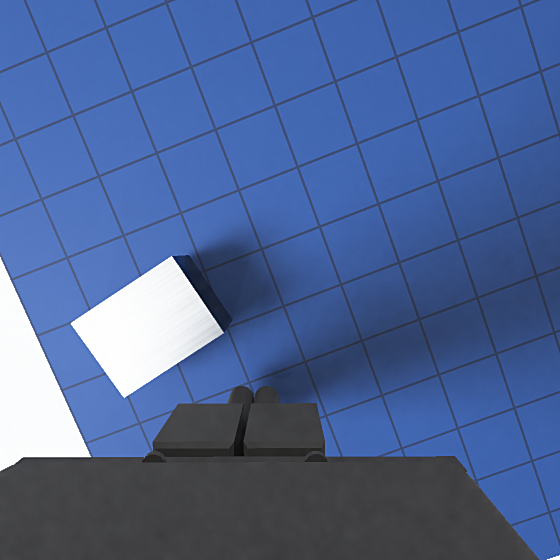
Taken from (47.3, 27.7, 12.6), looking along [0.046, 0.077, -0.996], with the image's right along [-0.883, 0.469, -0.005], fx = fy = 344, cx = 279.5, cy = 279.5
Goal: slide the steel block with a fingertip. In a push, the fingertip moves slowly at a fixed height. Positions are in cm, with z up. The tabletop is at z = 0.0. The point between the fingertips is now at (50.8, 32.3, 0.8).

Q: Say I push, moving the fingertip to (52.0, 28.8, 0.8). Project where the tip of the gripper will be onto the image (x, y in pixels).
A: (178, 338)

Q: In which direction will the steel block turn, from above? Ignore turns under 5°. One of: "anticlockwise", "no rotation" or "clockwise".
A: no rotation

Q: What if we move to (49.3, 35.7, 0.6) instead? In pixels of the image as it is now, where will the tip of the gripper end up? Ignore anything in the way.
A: (334, 466)

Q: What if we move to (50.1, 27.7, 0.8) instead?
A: (209, 286)
